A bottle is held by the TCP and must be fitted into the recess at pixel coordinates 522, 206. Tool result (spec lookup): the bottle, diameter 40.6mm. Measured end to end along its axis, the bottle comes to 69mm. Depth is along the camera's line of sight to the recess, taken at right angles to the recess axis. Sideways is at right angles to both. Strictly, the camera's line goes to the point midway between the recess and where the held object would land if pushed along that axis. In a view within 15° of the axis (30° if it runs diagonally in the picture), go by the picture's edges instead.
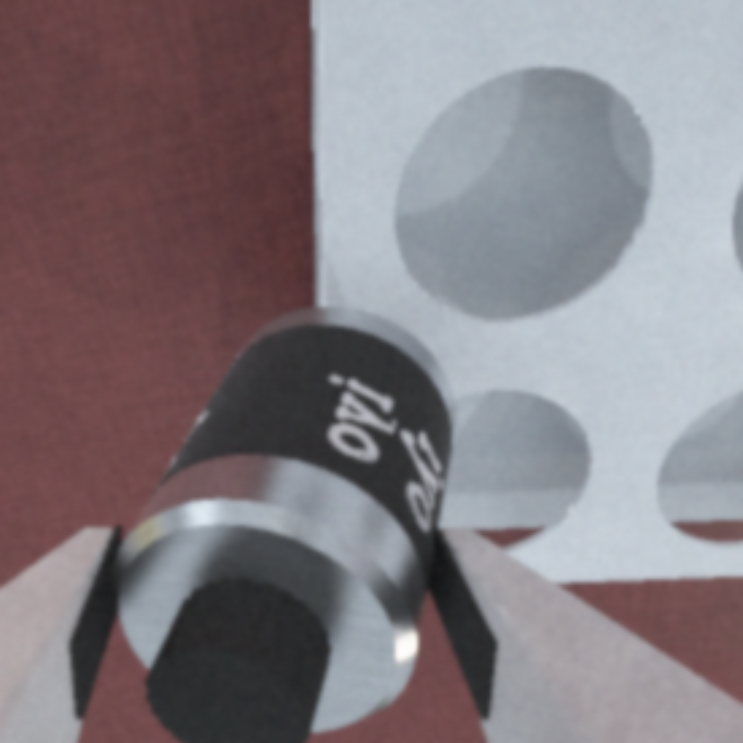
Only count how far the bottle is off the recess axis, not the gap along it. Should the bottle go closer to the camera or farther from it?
Closer

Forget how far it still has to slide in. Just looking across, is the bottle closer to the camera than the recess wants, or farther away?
farther away

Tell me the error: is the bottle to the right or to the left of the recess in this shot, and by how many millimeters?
To the left, 39.6 millimeters

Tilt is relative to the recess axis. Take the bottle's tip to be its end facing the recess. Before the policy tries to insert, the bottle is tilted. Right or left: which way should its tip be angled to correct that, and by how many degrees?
Left, 14 degrees
